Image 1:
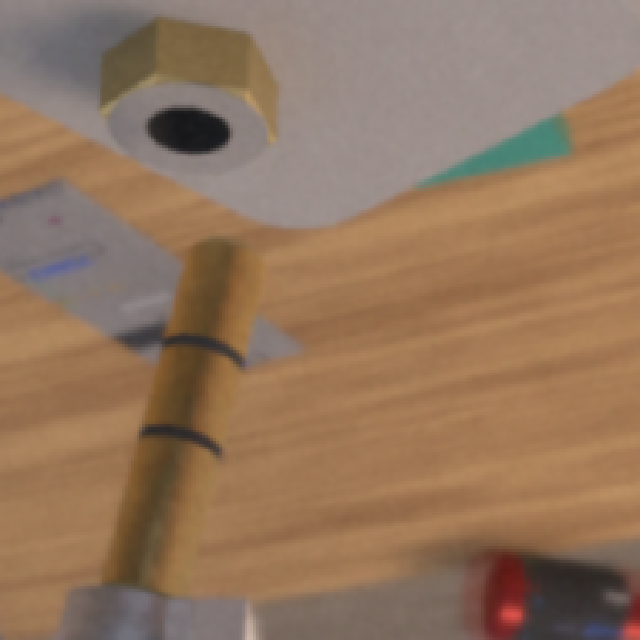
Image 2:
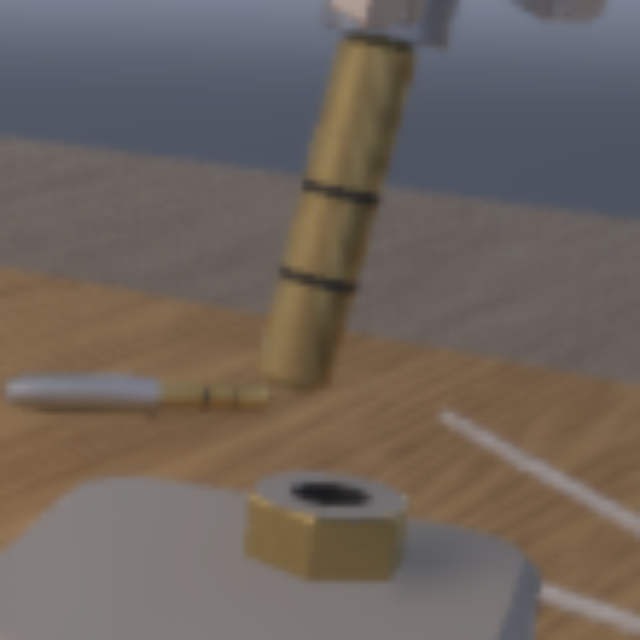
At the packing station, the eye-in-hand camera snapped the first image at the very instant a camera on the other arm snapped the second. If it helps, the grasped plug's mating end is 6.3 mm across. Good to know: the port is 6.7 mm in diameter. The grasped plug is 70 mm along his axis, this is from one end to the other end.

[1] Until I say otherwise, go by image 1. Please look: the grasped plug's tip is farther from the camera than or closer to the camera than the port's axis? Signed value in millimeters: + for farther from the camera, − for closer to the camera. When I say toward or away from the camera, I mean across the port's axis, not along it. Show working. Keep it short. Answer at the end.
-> Image 1: tip at (229, 251), port at (188, 130)
Image 2: tip at (290, 386), port at (329, 495)
Let g be the gap along the axis, d the offset away from image 1's camera, and s the offset to the right in image 1
s ≈ 3.6 mm
In image 1 it looks 8.8 mm out along the axis: 0.84 g + 0.55 d - 0.01 s = 8.8
In image 2 it looks -4.1 mm across the axis (right is positive): -0.5 d - 0.87 s = -4.1
Solving: g = 9.3 mm, d = 1.9 mm
=> 1.9
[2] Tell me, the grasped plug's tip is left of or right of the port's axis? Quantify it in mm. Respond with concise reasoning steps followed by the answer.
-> Tip at (229, 251), port at (188, 130)
Gap along the axis ≈ 9.3 mm
Pushed straight in, it lands at (233, 148)
Its miss has a component of 45.4 px right
Scale that way ≈ 12.77 px/mm
Offset = 45.4 / 12.77 = 3.6 mm
=> Right, 3.6 mm
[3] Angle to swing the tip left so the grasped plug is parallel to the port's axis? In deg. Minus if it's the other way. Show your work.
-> Tip at (229, 251)
30 mm back along its center line: (138, 610)
If it were straight, that would be at (216, 616)
The difference has a component of 77.9 px left
At about 13.92 px/mm, that's 77.9 / 13.92 = 5.6 mm
Its back end leans asin(5.6 / 30) = 11° that way, so its tip points right
=> 11
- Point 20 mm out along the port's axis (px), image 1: (178, 361)
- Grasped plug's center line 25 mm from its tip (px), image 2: (365, 97)
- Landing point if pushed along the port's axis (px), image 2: (280, 489)
